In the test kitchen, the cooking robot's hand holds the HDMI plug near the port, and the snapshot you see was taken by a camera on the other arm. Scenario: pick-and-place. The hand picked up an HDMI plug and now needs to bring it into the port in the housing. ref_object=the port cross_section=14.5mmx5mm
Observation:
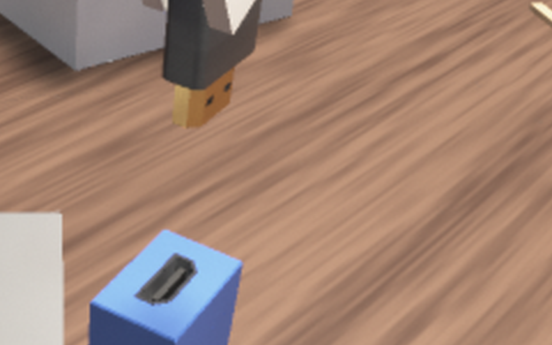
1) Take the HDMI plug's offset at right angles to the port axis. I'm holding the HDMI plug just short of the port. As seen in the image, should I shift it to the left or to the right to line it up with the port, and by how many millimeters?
To the left, 3 mm
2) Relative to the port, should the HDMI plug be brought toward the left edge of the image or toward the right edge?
It should be brought toward the left edge.
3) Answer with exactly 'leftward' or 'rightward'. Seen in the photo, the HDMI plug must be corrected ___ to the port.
leftward
